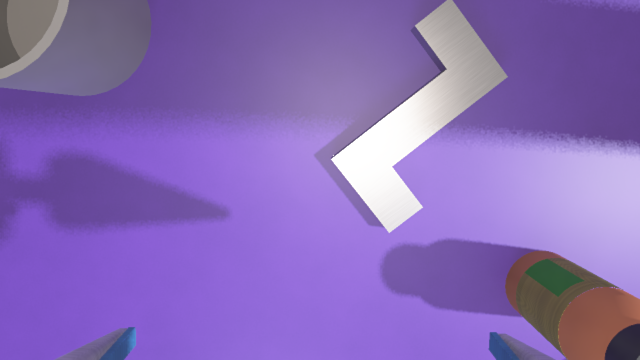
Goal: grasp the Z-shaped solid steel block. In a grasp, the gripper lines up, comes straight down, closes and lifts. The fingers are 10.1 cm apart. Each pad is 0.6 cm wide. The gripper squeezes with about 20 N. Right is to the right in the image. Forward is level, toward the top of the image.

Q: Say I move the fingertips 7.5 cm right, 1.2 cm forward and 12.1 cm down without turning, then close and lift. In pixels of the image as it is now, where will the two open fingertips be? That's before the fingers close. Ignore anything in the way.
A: (361, 214) and (553, 217)

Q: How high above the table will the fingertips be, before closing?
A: 0.7 cm

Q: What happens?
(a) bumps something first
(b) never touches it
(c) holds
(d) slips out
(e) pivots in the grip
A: d

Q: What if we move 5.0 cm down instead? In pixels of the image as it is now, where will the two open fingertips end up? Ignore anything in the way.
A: (183, 280) and (444, 283)

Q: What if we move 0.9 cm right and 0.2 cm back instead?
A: (166, 342) and (517, 347)

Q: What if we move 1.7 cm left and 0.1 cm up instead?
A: (75, 338) and (432, 342)
